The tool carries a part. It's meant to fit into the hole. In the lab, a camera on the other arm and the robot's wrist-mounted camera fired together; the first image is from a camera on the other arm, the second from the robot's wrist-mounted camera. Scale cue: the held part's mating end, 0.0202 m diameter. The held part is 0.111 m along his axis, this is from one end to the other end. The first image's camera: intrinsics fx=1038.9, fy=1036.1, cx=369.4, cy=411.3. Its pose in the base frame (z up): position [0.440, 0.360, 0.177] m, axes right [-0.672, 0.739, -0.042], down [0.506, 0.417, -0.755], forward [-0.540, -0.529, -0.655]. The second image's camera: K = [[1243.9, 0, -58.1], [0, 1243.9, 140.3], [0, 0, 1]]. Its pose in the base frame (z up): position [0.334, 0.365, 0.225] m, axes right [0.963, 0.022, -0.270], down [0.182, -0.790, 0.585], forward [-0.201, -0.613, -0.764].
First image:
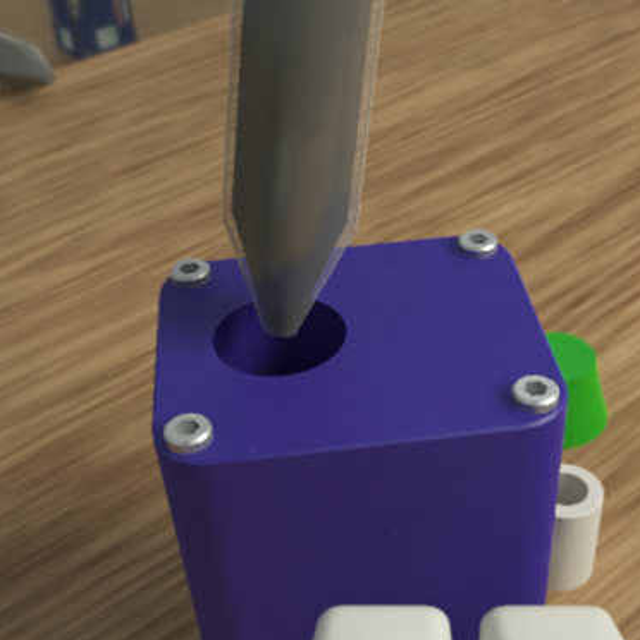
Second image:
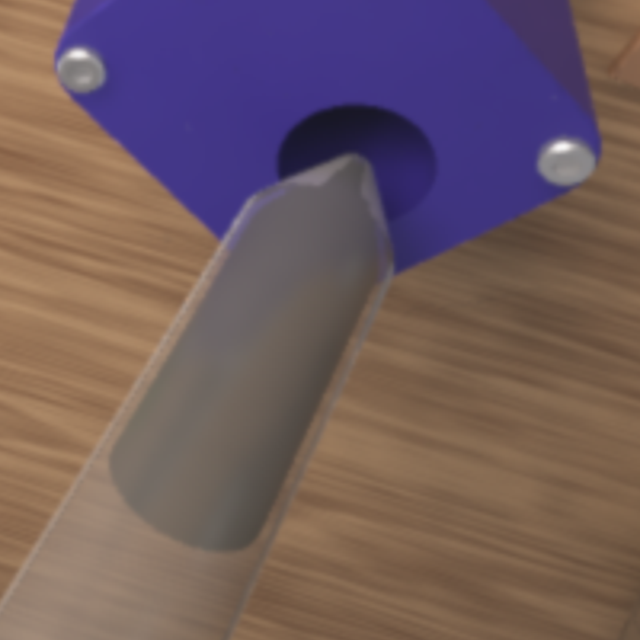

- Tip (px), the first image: (279, 330)
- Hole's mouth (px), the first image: (279, 334)
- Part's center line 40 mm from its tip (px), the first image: (302, 68)
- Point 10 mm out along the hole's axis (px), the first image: (273, 281)
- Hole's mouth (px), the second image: (355, 167)
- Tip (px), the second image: (354, 170)
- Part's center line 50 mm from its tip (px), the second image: (223, 418)
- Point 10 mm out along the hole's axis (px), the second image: (353, 212)
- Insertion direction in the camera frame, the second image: [0.27, -0.59, 0.76]
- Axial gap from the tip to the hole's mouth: 0.8 mm
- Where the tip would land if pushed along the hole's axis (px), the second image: (354, 166)
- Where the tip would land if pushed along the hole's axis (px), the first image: (280, 334)

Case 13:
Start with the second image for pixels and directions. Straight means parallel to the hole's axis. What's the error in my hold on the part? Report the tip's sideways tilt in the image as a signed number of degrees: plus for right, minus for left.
15°

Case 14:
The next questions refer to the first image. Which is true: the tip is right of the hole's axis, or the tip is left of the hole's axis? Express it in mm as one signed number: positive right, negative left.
0.1

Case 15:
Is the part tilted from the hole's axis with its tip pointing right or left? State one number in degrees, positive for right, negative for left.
-11
